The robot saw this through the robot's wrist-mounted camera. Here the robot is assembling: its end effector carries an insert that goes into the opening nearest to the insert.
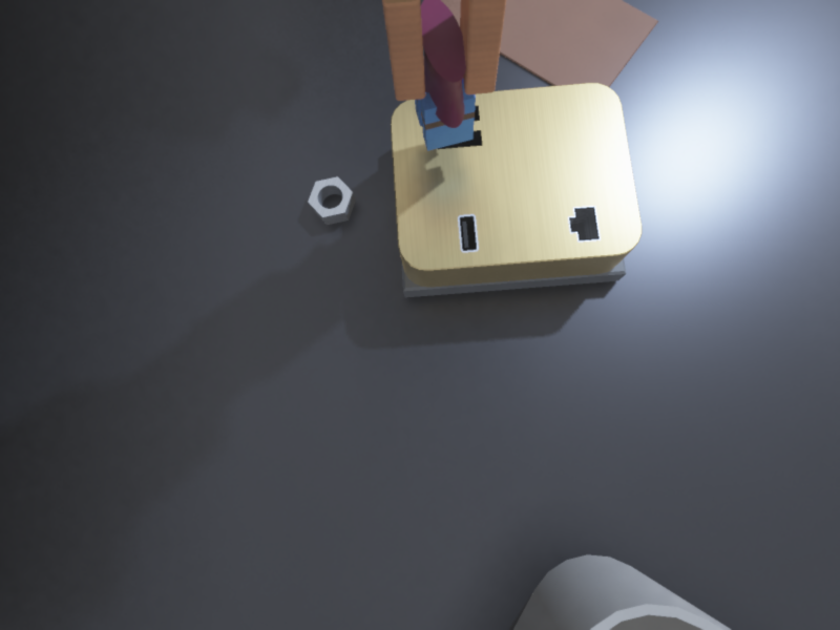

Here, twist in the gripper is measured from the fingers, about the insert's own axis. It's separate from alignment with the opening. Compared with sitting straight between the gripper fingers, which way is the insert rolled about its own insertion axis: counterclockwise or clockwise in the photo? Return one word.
counterclockwise
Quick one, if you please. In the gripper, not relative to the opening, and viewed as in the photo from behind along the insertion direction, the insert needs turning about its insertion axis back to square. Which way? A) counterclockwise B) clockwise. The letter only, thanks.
B
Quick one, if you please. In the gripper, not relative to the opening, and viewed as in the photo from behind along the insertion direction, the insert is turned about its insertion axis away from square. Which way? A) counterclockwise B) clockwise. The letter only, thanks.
A
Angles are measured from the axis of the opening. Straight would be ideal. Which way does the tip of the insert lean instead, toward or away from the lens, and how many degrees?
Toward the lens, 2.1°
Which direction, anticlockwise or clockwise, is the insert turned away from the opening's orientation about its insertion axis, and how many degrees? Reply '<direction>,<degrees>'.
anticlockwise,10.6
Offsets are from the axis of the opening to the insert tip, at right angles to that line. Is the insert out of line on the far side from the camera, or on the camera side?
On the camera side, 7.5 mm.
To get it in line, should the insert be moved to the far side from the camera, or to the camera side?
To the far side from the camera, 7.5 mm.
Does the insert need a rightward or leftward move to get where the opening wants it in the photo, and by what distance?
Rightward, 5.0 mm
